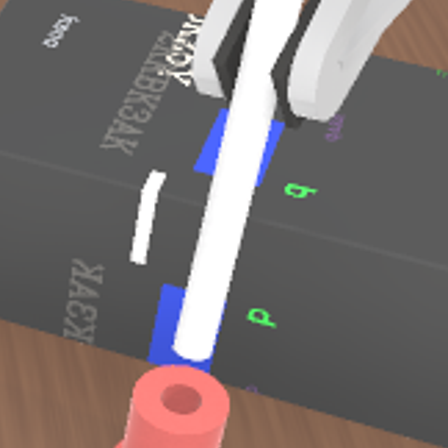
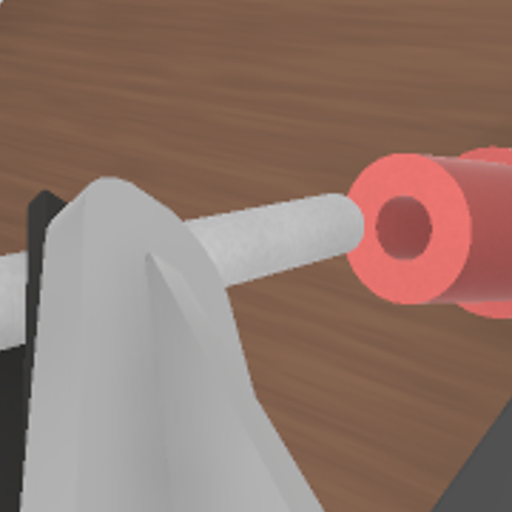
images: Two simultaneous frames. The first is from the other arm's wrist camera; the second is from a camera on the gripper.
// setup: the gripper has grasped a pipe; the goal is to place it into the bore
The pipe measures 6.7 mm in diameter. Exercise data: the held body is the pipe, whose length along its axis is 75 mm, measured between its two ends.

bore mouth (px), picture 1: (181, 399)
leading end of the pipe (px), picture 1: (192, 349)
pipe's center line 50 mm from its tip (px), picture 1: (262, 68)
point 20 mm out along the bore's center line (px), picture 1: (200, 316)
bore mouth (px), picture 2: (403, 227)
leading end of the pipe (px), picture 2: (335, 223)
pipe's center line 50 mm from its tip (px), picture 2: (43, 292)
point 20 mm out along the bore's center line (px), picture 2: (292, 223)
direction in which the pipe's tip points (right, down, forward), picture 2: [0.63, -0.01, 0.78]
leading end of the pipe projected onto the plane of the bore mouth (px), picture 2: (402, 226)
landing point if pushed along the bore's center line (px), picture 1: (180, 399)

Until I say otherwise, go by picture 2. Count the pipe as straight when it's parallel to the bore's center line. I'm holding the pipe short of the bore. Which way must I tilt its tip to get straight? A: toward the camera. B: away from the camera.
A

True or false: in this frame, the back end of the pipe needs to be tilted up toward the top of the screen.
True

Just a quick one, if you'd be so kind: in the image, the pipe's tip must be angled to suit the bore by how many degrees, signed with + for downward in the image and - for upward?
+7°

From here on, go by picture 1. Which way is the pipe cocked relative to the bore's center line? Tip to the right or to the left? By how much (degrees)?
left, 1 degree

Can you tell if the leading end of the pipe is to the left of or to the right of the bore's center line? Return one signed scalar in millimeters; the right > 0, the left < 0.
-0.1
